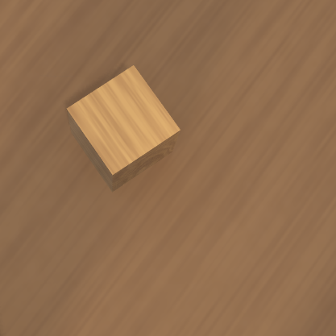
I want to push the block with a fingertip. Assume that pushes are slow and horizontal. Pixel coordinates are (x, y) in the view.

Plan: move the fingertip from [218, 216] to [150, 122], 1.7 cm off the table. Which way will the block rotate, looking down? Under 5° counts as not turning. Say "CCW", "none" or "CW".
CCW
